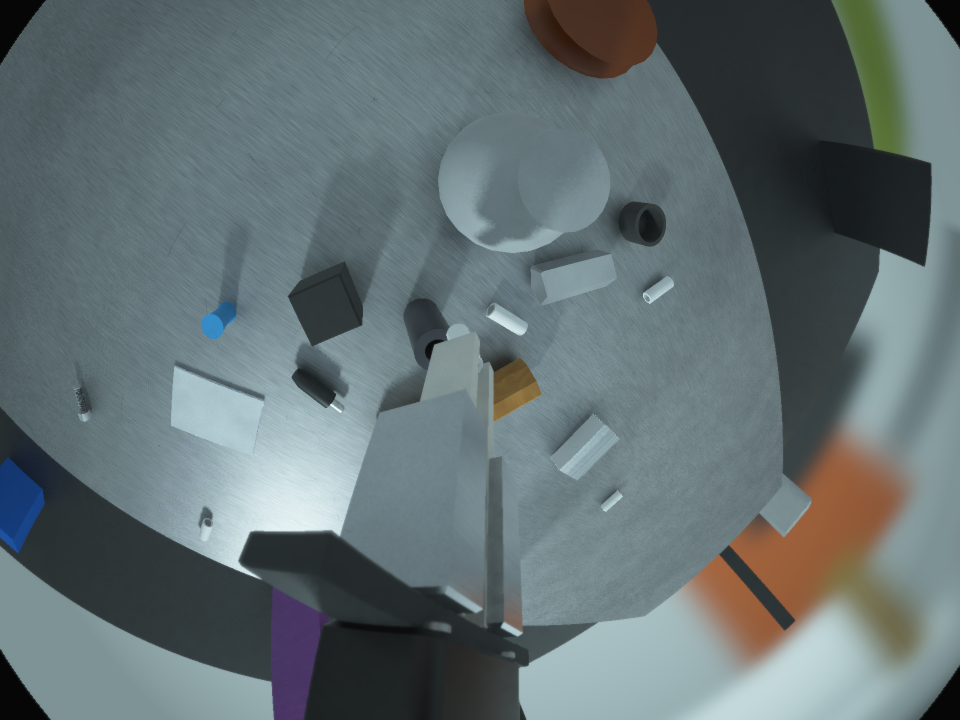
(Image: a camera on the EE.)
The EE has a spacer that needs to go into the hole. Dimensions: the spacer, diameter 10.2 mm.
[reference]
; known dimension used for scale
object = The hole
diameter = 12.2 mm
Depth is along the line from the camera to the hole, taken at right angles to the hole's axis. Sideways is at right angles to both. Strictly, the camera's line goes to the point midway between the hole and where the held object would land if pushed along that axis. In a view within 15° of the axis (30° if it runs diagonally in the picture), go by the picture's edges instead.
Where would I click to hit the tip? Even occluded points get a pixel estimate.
(458, 334)
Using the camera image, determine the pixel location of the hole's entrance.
(437, 350)
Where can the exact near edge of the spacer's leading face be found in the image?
(453, 324)
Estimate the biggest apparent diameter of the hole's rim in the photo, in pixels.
25 px
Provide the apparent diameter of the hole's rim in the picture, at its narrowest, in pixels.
22 px
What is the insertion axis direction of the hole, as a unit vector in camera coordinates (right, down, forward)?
[-0.31, -0.43, 0.85]
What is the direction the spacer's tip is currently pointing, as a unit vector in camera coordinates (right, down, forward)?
[-0.23, -0.49, 0.84]
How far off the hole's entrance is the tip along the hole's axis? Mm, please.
12.1 mm
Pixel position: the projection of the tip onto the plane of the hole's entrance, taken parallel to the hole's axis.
(451, 324)
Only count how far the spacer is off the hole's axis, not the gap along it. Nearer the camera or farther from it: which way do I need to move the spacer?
Farther from it.
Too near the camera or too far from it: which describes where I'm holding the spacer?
Too near the camera.
